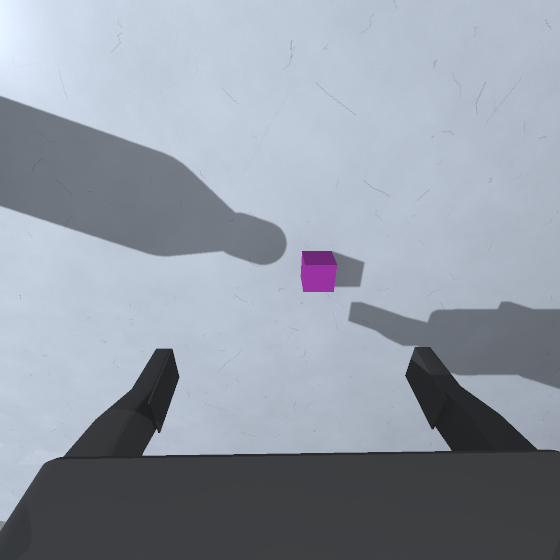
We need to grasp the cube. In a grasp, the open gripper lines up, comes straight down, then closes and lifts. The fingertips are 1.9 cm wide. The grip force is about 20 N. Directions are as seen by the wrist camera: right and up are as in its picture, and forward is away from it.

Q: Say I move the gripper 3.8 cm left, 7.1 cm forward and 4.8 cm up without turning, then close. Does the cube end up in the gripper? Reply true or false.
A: false

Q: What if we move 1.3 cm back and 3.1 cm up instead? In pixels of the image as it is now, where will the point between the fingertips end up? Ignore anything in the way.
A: (295, 297)

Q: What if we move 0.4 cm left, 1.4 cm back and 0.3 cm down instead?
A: (285, 378)

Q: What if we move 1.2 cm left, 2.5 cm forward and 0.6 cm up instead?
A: (271, 338)

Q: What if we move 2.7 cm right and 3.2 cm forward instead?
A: (337, 346)

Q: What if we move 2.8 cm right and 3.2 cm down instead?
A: (354, 429)

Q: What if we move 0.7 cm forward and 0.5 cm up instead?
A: (293, 347)
